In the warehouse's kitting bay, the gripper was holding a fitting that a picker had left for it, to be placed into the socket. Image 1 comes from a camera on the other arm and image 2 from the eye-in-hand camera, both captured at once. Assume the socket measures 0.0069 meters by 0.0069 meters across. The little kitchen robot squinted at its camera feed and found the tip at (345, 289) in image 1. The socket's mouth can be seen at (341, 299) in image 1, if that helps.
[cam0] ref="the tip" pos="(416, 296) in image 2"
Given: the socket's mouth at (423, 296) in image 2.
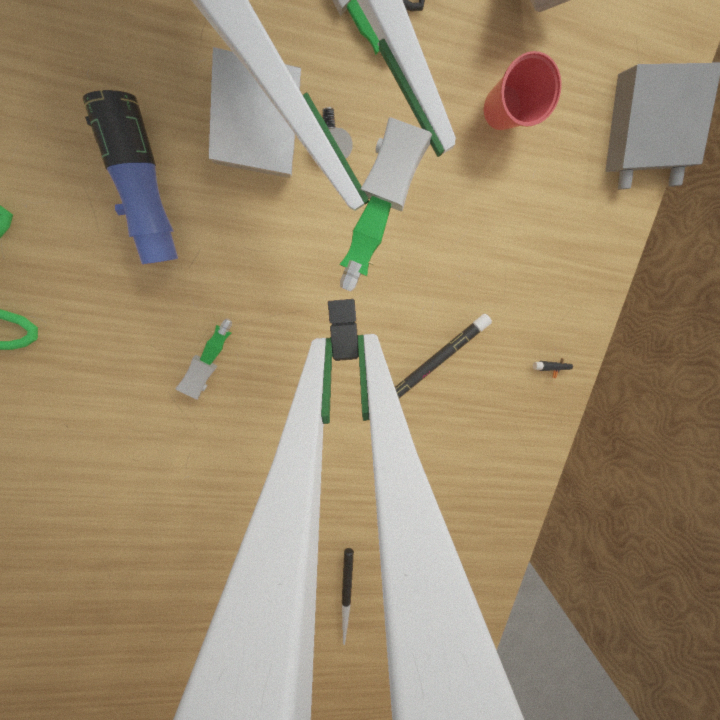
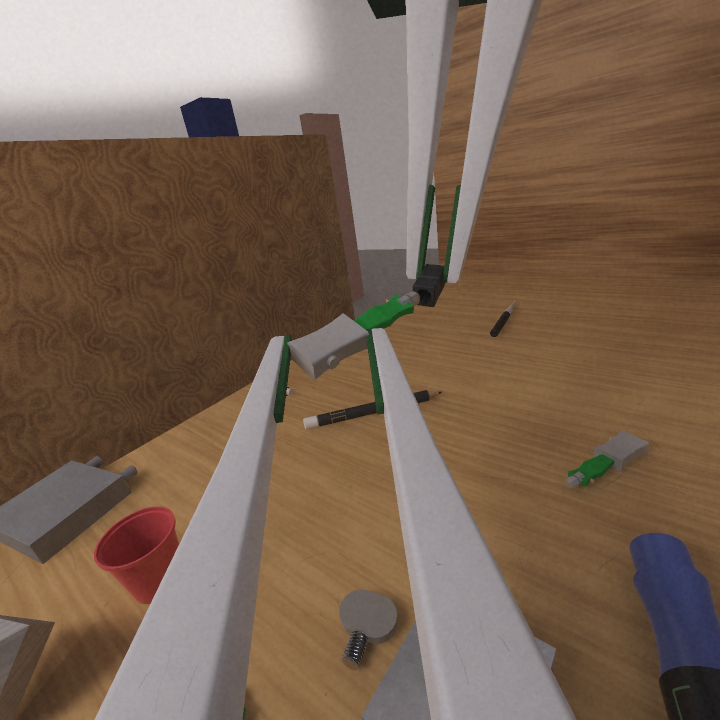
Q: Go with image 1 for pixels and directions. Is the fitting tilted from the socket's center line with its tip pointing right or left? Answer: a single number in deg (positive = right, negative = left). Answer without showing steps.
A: -27

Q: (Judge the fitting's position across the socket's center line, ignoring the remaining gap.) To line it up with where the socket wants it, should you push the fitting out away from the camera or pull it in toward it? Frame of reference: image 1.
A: Push out

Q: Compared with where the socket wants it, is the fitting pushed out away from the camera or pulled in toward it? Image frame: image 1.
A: Pulled in
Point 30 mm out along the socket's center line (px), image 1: (334, 222)
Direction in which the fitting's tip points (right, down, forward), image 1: [-0.38, 0.91, 0.12]
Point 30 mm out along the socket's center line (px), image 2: (403, 332)
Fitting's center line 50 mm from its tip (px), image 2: (329, 345)
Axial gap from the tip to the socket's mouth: 3.9 mm
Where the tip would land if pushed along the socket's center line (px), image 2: (418, 292)
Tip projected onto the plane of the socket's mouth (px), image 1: (346, 299)
